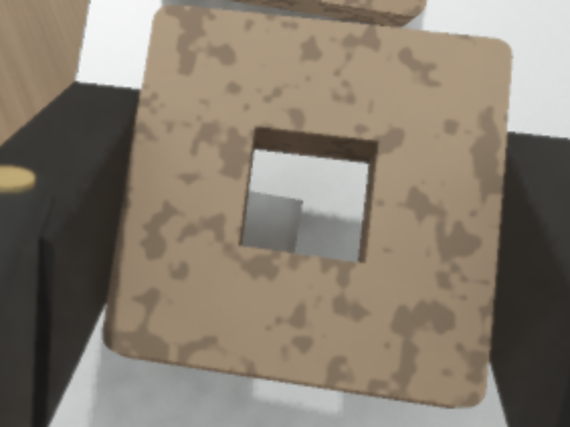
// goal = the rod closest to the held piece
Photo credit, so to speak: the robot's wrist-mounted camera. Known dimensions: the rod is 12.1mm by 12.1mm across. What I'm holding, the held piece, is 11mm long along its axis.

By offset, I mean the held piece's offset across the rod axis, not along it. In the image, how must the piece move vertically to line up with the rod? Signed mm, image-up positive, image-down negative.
-4 mm
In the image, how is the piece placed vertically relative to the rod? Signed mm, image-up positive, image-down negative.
+4 mm
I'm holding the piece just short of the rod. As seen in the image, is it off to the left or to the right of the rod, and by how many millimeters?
To the right, 5 mm
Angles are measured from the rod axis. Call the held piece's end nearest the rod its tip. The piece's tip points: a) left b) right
b
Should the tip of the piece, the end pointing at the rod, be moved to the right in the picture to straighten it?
No
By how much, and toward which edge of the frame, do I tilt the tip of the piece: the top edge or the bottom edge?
12° toward the top edge
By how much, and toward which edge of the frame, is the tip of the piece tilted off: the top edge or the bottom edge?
12° toward the bottom edge
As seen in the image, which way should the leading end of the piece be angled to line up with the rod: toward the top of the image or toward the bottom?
top
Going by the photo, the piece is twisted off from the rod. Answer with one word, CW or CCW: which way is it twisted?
CCW
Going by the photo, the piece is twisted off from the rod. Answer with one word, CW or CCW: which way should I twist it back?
CW
